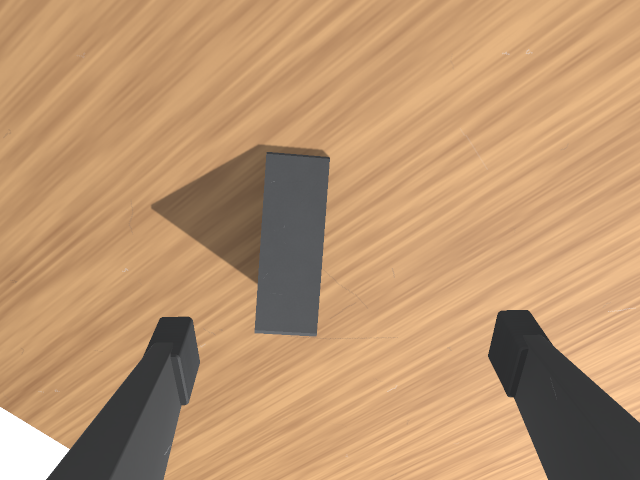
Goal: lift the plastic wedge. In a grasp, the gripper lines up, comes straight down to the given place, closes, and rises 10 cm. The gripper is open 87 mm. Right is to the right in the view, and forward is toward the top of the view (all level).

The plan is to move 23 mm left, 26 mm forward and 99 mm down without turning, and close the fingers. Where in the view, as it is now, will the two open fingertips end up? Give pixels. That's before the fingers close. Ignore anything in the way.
(184, 149) and (376, 147)

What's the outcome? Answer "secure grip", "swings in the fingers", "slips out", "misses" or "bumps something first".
misses

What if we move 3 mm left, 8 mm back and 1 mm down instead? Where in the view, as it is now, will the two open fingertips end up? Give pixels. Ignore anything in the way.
(190, 358) and (477, 352)
